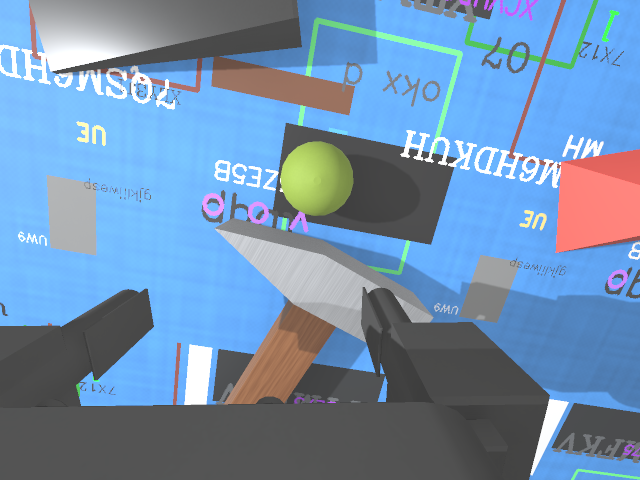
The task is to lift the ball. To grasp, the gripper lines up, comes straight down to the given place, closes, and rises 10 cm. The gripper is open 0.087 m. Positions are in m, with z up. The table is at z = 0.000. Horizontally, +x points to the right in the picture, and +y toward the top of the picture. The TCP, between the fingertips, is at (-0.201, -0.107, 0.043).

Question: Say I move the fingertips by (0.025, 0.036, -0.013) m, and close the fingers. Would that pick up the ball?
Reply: No.

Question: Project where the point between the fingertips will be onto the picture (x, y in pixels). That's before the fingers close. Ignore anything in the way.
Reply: (316, 215)

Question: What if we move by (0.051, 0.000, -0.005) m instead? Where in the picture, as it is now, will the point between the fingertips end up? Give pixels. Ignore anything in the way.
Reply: (376, 300)

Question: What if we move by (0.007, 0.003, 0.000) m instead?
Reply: (273, 299)

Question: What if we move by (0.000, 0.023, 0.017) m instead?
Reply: (242, 269)
